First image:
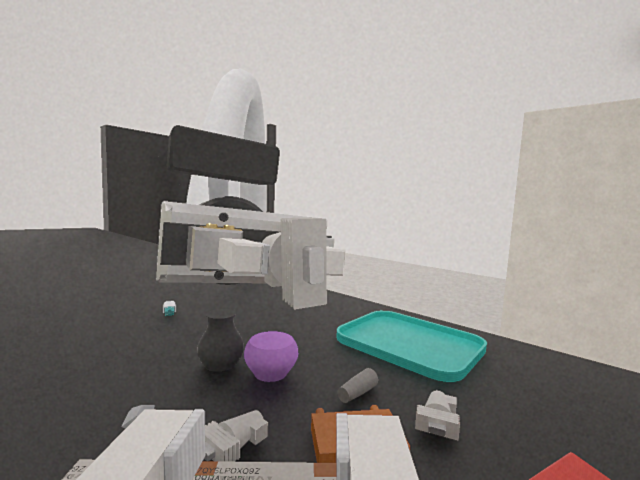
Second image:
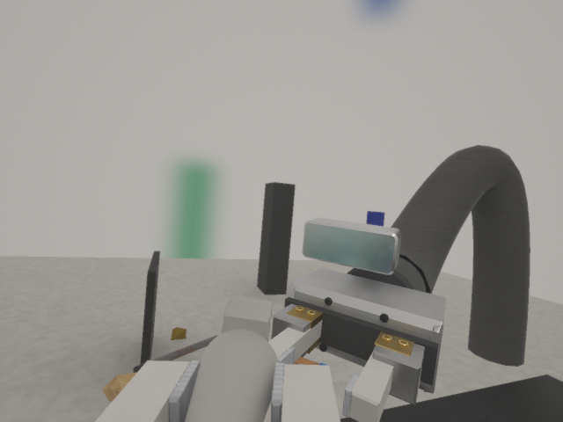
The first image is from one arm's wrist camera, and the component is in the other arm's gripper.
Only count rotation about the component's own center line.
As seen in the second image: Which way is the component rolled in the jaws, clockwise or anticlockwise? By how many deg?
Clockwise, 7°
